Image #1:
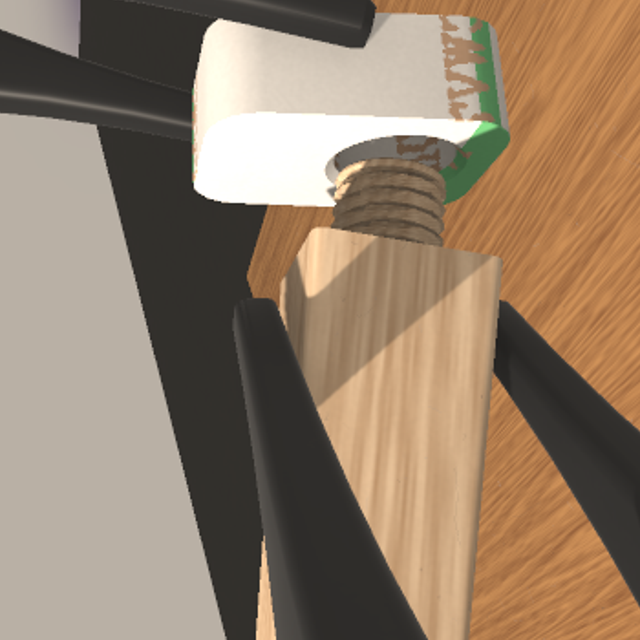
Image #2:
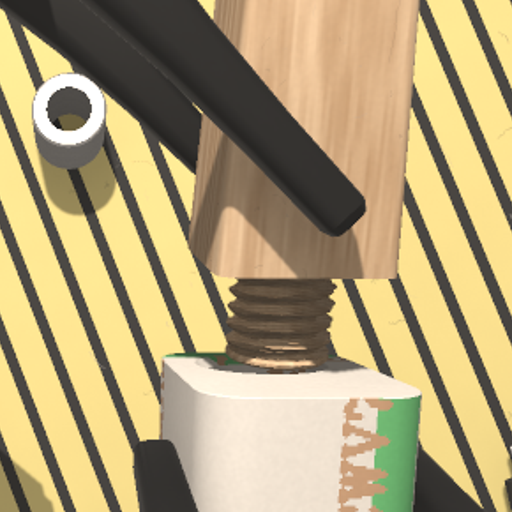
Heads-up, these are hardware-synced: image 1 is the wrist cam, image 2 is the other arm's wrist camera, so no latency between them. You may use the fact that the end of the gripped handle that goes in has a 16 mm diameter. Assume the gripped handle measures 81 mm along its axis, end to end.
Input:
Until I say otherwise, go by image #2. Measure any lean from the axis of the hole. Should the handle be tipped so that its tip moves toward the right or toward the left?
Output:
Its tip should move toward the right.
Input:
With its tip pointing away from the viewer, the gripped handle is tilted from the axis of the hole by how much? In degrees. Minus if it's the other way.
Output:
8
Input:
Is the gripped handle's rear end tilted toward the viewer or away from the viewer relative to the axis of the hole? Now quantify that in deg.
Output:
8° toward
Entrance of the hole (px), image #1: x=394, y=166
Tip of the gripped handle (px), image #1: x=390, y=180
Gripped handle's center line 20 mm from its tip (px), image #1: x=380, y=307
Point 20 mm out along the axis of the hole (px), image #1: x=405, y=296
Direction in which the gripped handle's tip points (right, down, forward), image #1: [0.18, -0.92, 0.36]
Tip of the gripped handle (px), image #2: x=275, y=356
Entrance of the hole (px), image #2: x=260, y=364
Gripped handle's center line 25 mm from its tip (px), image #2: x=291, y=192
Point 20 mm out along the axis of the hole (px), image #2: x=266, y=233
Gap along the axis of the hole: 0.0012 m
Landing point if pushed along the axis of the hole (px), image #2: x=275, y=364
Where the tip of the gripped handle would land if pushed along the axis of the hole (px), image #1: x=390, y=173
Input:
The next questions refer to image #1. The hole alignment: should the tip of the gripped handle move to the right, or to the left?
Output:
Right
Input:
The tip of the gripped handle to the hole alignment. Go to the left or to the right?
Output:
Right
